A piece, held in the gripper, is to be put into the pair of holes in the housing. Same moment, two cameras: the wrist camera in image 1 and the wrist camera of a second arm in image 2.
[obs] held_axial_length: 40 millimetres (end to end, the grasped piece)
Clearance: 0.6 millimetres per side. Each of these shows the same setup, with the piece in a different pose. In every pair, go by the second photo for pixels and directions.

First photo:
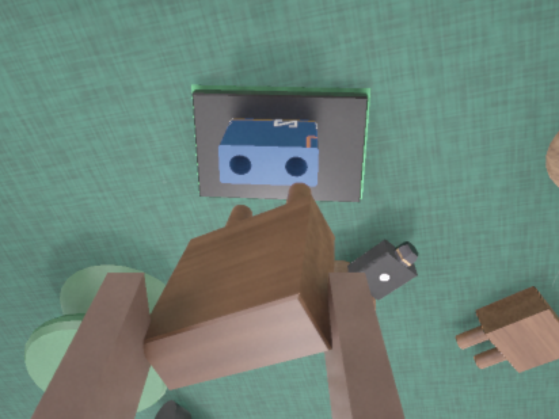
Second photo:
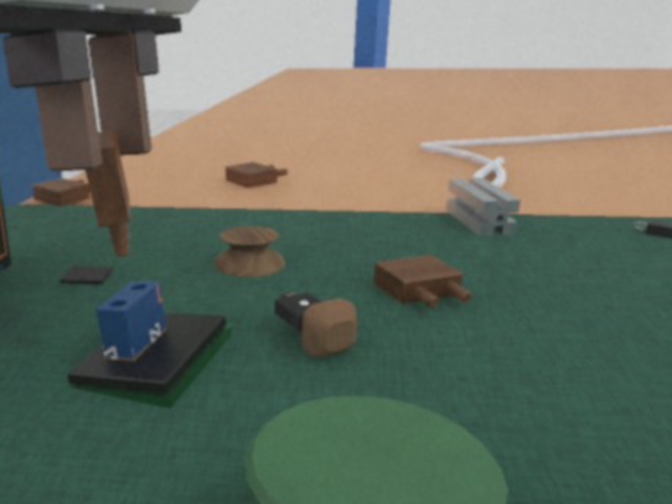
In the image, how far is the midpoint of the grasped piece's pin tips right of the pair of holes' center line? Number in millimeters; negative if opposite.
+1
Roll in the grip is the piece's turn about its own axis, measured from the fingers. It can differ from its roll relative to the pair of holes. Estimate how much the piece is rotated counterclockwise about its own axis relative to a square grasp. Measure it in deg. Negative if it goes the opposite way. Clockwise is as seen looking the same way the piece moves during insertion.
+28
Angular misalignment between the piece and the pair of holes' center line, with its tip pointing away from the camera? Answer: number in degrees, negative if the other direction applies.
+4
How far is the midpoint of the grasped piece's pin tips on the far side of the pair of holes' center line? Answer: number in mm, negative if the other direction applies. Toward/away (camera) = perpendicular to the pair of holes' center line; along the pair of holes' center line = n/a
+2
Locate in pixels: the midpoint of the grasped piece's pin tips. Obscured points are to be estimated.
[122, 246]
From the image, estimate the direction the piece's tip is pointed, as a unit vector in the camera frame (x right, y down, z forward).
[0.16, 0.89, 0.42]

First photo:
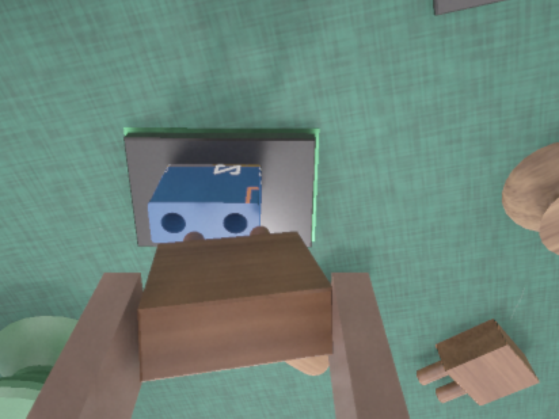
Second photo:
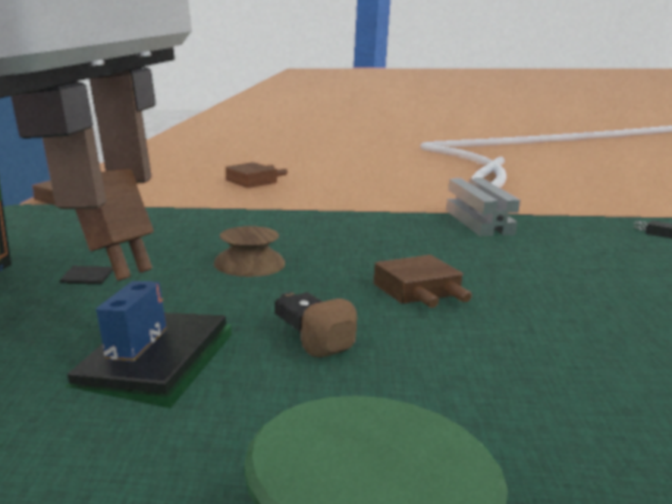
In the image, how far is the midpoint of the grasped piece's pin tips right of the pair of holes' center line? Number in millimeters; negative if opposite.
+4
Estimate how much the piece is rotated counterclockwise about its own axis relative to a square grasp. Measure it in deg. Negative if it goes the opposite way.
+1
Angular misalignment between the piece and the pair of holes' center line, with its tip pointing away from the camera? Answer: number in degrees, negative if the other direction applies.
-18
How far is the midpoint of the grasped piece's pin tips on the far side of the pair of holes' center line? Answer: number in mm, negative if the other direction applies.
+5
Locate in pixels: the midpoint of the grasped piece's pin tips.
[135, 275]
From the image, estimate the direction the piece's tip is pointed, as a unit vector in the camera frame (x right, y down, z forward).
[0.33, 0.94, 0.06]

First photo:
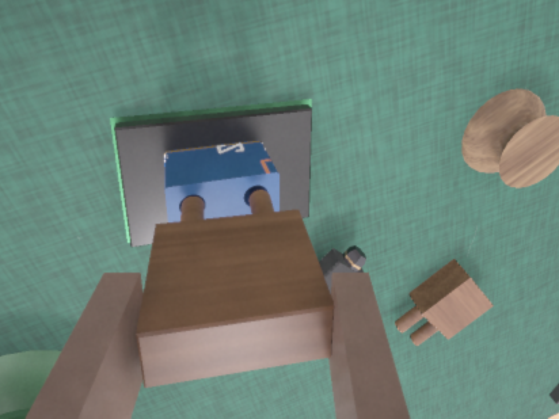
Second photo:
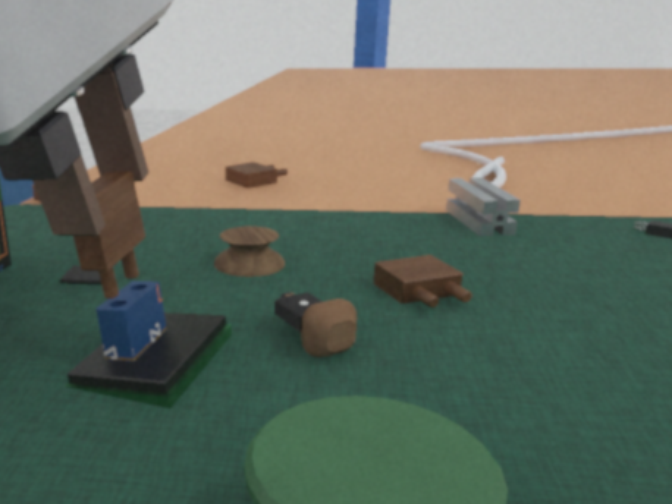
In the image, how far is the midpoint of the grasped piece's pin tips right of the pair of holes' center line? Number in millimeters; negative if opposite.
-2
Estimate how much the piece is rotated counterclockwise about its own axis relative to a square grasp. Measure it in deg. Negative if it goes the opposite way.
0
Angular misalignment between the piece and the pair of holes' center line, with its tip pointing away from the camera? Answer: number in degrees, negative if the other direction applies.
+5
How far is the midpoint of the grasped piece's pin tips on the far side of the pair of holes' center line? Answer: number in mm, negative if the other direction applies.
+1
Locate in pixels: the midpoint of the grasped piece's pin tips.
[122, 286]
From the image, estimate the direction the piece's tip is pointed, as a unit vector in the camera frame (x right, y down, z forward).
[0.16, 0.89, 0.43]

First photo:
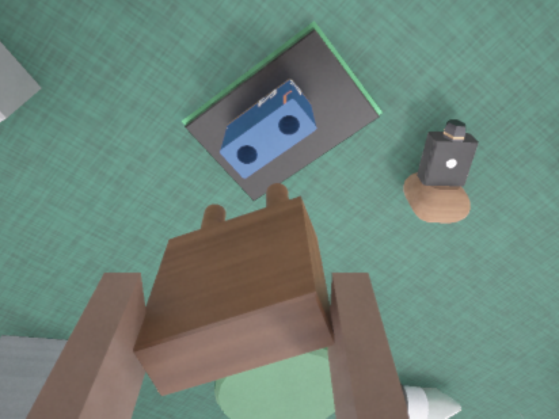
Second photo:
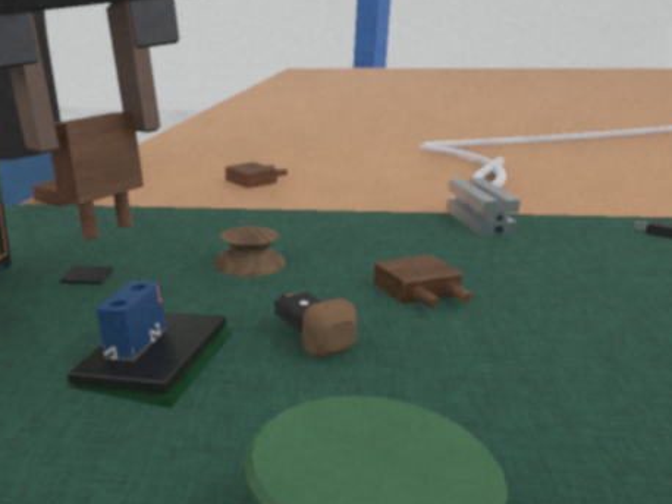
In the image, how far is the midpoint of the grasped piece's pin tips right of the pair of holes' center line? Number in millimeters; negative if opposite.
-3
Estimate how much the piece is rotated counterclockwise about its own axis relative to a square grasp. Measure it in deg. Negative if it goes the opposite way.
+20
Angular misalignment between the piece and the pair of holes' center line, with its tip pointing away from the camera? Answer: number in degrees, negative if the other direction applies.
-2
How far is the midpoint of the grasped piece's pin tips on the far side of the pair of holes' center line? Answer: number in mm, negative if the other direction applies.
-5
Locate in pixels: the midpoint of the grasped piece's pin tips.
[108, 232]
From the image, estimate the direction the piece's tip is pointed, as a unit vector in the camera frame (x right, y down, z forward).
[0.11, 0.94, 0.32]

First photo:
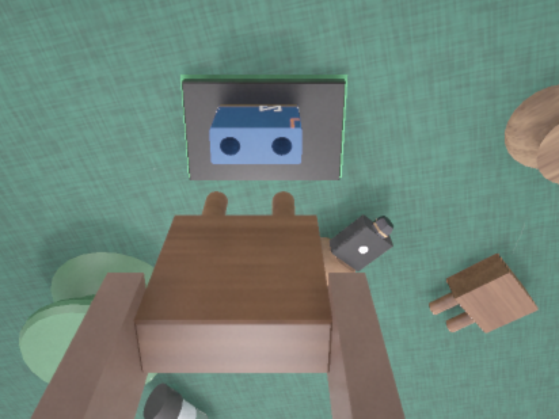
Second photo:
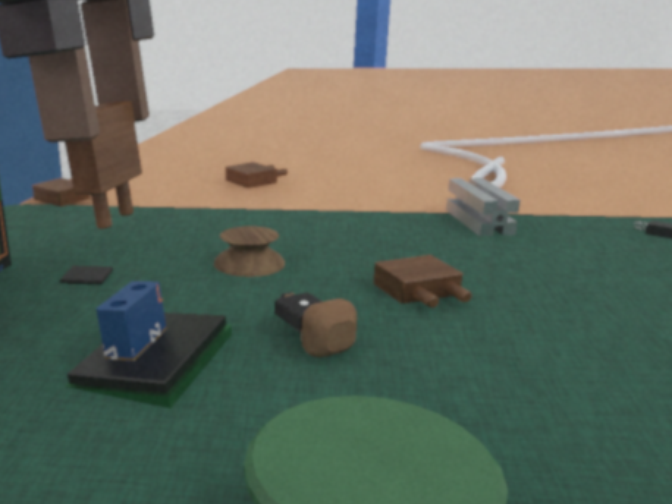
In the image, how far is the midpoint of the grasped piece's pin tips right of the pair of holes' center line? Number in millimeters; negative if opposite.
0
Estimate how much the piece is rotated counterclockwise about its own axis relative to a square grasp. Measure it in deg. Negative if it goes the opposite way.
0
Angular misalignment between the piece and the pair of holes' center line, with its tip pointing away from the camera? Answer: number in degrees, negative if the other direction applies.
0
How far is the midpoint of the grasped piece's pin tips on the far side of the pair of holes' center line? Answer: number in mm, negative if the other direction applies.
0
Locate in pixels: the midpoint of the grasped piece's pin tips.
[116, 220]
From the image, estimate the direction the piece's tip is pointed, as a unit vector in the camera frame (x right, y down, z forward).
[0.12, 0.93, 0.35]

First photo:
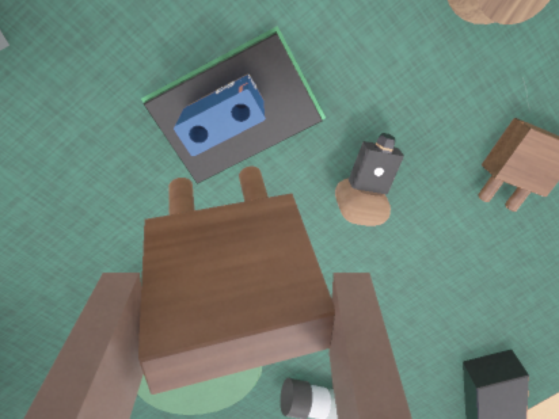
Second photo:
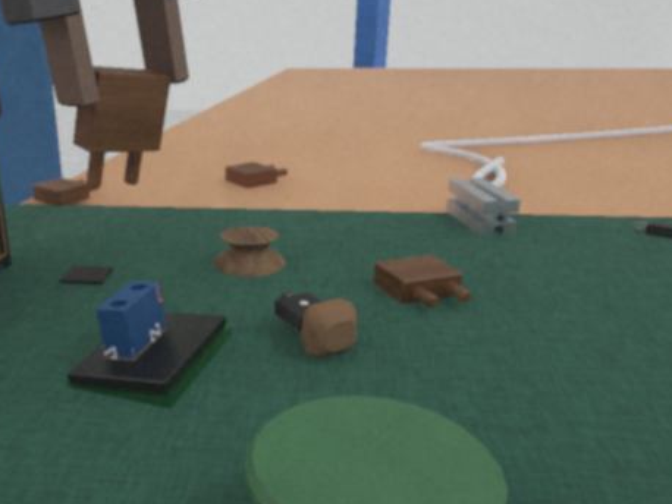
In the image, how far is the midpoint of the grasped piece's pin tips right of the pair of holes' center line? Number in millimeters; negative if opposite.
+1
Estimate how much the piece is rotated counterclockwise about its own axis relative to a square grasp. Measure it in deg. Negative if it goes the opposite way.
0
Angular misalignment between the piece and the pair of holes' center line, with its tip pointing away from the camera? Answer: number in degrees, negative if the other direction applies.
+7
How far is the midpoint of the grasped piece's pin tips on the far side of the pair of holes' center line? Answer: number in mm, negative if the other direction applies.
+3
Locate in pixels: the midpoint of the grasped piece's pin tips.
[112, 184]
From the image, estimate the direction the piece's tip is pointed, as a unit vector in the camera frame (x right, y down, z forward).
[-0.18, 0.89, 0.41]
